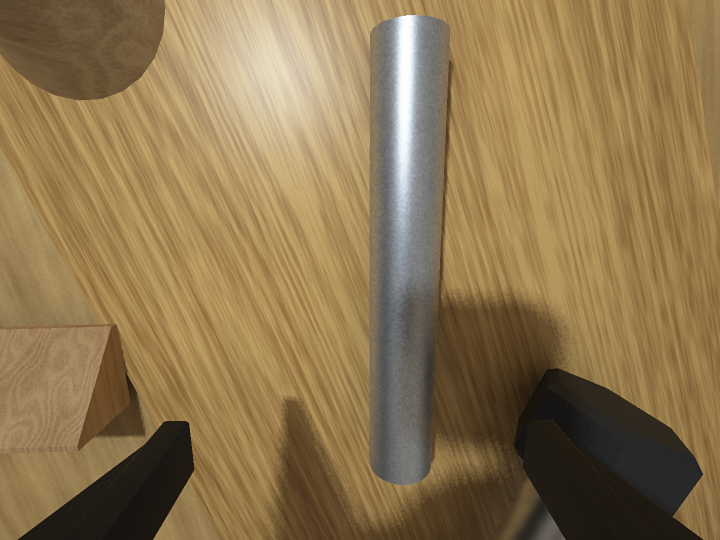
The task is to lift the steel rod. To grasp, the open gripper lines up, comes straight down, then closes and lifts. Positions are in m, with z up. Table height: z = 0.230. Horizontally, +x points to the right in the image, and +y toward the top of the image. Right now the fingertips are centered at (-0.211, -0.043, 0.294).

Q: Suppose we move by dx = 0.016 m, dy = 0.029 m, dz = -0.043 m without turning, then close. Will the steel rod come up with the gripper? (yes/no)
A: no

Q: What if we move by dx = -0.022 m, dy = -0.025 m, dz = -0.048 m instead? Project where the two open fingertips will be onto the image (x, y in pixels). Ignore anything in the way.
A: (197, 417) and (402, 416)

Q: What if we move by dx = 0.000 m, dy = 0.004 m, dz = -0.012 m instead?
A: (211, 402) and (505, 401)
